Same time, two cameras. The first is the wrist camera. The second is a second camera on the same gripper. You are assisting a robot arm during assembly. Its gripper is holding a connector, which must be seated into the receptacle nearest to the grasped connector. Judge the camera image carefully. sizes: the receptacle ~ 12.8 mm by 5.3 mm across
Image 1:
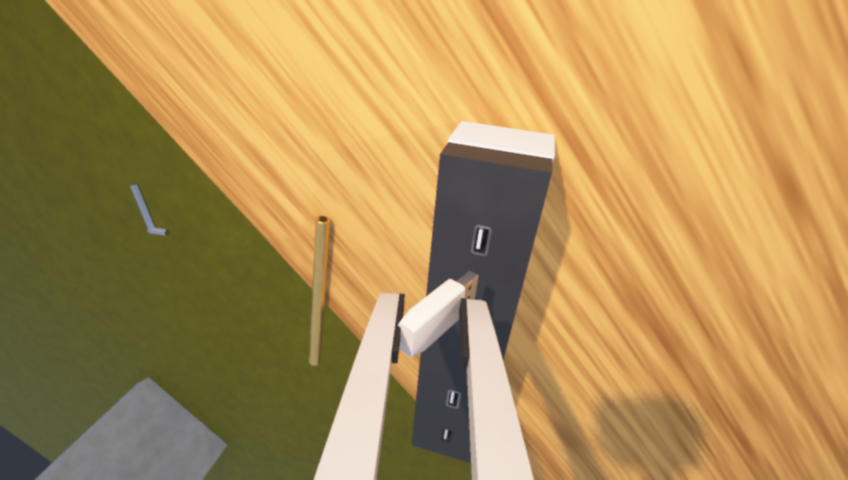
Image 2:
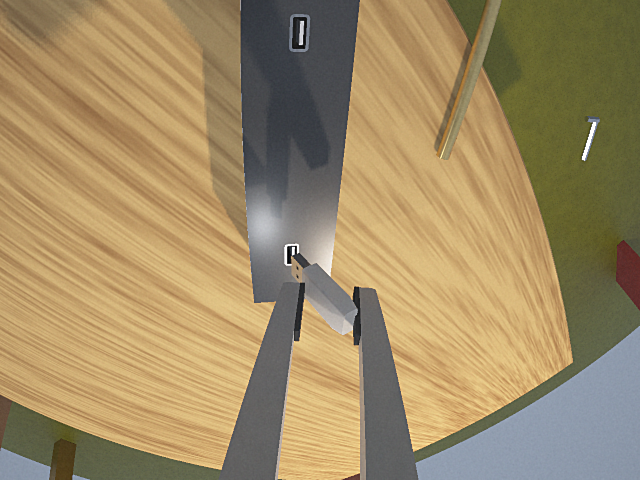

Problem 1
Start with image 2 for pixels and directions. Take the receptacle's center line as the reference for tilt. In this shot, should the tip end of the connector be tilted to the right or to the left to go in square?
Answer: It should be tilted to the right.
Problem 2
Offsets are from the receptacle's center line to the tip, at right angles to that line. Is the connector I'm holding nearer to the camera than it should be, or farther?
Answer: It's nearer than it should be.
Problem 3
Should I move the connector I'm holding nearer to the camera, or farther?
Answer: I should move it farther.
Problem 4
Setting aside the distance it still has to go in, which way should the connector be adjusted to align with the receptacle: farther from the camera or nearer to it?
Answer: Farther
